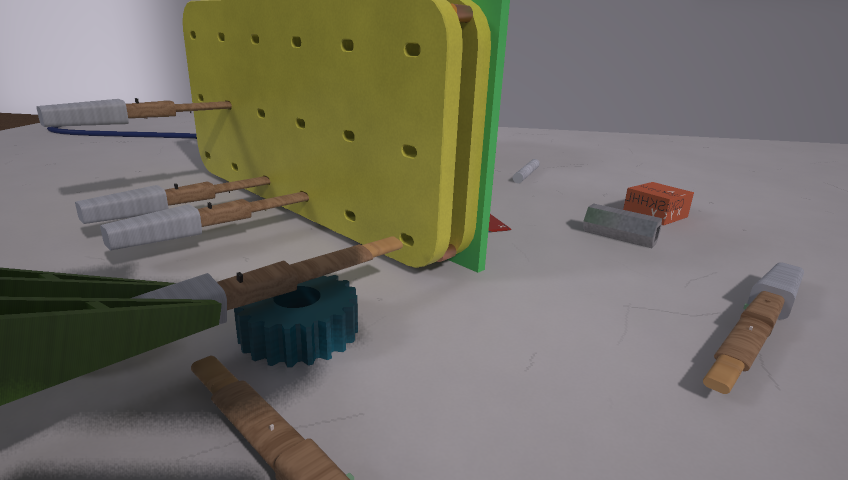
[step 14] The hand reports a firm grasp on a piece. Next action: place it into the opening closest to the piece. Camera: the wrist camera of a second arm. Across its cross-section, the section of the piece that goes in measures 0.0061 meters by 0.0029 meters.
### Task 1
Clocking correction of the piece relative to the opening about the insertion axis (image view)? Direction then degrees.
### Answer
CCW 10 deg
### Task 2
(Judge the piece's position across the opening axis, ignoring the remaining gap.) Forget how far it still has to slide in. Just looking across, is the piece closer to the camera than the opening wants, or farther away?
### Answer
closer
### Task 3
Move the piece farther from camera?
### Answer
Yes
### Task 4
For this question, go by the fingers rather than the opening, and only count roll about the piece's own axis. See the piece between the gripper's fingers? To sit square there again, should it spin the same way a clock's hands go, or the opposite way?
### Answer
It should spin the opposite way to a clock's hands, by 14°.
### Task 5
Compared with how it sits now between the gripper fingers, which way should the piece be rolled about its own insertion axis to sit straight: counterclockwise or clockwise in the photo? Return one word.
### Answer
counterclockwise
